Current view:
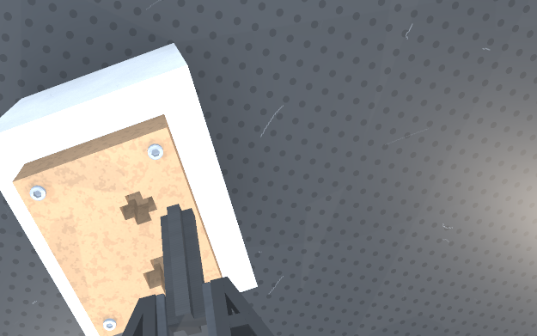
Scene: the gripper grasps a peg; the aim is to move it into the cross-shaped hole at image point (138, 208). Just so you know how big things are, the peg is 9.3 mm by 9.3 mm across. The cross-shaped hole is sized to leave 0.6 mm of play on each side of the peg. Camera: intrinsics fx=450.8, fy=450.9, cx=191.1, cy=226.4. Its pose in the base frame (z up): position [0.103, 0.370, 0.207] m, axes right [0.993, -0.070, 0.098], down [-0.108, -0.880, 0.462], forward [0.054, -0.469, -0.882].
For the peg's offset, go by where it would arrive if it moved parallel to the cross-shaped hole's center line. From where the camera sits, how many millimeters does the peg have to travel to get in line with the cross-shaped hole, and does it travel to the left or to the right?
11.4 mm, to the left
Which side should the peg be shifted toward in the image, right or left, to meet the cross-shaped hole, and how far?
Left, 11.4 mm
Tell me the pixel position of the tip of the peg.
(177, 216)
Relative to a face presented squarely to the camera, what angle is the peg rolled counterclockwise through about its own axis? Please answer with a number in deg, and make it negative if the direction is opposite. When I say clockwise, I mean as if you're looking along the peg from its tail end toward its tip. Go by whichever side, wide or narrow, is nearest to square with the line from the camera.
13
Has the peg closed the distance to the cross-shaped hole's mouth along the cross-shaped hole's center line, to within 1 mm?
No
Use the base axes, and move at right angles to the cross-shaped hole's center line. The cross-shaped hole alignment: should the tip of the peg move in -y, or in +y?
-y
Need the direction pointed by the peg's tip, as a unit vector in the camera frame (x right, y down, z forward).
[-0.10, -0.73, 0.68]
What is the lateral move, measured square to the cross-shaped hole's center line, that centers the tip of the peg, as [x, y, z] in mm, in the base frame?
[-11.4, -1.9, 0.0]
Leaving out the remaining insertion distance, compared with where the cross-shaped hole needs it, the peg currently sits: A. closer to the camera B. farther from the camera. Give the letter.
A
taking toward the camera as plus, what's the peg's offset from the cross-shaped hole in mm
+2.4 mm
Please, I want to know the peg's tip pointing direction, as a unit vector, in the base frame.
[0.02, 0.33, -0.94]
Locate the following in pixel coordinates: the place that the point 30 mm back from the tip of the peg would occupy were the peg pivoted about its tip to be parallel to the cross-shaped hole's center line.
(187, 275)
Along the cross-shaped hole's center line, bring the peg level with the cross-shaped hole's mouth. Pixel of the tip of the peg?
(174, 198)
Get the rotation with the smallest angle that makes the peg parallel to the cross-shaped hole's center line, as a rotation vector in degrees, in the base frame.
[-19, 1, 0]
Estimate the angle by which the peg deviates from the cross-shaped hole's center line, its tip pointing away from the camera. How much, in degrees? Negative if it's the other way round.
-19
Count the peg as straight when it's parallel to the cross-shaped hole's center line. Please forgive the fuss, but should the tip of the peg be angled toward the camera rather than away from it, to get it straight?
No
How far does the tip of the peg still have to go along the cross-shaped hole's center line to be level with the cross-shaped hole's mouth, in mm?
12.3 mm
